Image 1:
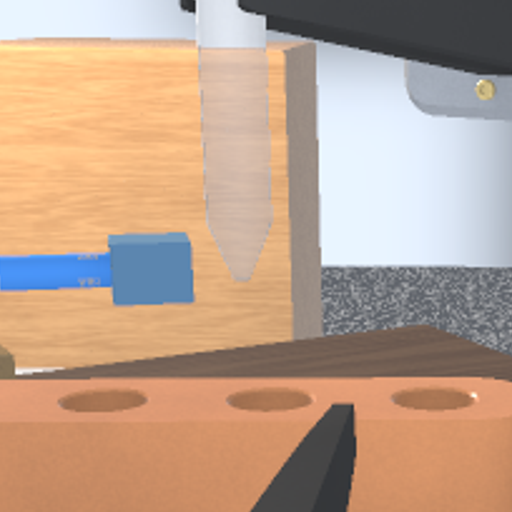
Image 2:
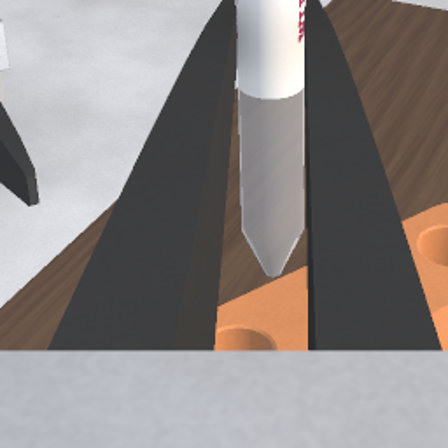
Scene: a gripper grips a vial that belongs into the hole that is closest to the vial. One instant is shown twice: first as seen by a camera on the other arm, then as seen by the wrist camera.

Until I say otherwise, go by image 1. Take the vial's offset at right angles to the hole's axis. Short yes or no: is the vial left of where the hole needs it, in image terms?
Yes
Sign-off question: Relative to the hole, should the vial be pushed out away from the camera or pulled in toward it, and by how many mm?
In toward the camera, 6.2 mm
